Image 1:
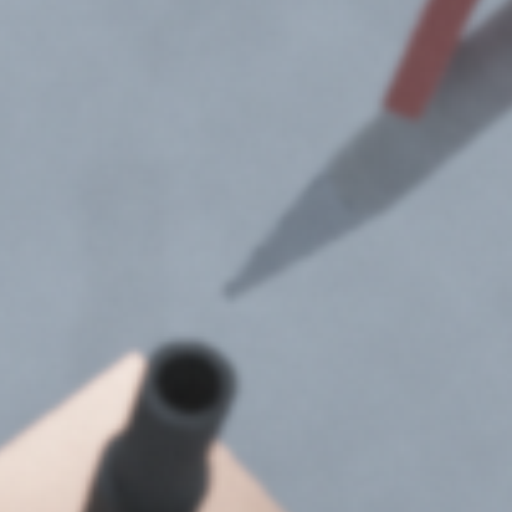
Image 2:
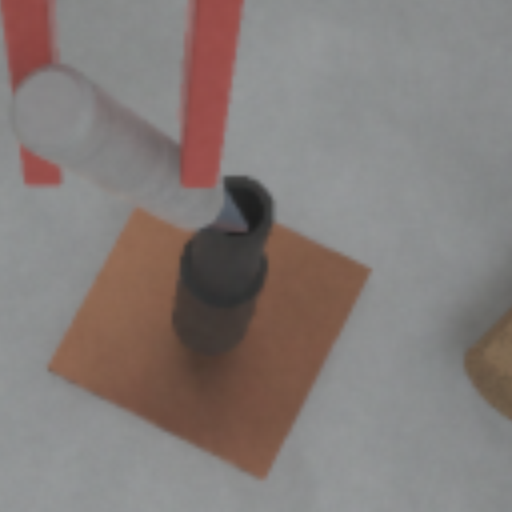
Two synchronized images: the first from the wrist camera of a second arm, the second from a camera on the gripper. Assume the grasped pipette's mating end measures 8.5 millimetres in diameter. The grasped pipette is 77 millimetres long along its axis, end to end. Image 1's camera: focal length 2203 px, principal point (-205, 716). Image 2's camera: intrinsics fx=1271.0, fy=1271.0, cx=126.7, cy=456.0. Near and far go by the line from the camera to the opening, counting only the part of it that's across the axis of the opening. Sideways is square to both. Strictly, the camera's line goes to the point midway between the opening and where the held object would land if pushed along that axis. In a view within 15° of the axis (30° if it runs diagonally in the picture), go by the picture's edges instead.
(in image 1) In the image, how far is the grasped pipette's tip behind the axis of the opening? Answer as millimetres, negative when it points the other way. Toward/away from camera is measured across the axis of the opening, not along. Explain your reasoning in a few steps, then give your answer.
Image 1: tip at (227, 294), opening at (189, 383)
Image 2: tip at (243, 227), opening at (237, 210)
Let g be the gap along the axis, d the offset away from image 1's camera, and s the offset to the right in image 1
s ≈ 0.5 mm
In image 1 it looks 11.8 mm out along the axis: 0.48 g + 0.88 d = 11.8
In image 2 it looks -2.3 mm out along the axis: 0.38 g - 0.89 d - 0.25 s = -2.3
Solving: g = 11.3 mm, d = 7.3 mm
So: 7.3

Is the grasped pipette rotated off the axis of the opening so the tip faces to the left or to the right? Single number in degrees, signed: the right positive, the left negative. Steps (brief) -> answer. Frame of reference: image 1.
Tip at (227, 294)
50 mm back along its center line: (497, 65)
If it were straight, that would be at (321, 54)
The difference has a component of 170.0 px to the right
At about 9.72 px/mm, that's 170.0 / 9.72 = 17.5 mm
Its back end leans asin(17.5 / 50) = 20° that way, so its tip points to the left
So: -20

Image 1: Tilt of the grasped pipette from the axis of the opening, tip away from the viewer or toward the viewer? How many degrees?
11 deg toward

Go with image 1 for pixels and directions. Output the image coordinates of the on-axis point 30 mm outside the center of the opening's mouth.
(234, 264)

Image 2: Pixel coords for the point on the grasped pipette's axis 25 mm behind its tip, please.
(197, 199)

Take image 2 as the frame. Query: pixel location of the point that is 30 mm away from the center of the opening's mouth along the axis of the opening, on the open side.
(256, 132)

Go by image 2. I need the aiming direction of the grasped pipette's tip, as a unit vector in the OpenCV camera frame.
[0.34, -0.01, 0.94]

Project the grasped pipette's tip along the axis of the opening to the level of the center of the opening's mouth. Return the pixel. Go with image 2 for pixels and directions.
(236, 252)

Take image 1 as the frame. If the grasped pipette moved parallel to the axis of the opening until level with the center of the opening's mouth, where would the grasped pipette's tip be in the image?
(210, 337)

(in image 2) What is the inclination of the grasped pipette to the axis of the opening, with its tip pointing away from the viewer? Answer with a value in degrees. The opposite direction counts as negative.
16

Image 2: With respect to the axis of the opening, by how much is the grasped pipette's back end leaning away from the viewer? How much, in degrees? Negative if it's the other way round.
-16

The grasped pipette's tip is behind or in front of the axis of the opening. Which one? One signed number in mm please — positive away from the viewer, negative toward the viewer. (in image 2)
-7.1

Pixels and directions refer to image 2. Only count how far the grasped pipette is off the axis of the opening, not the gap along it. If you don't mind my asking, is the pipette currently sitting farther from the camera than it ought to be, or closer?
closer
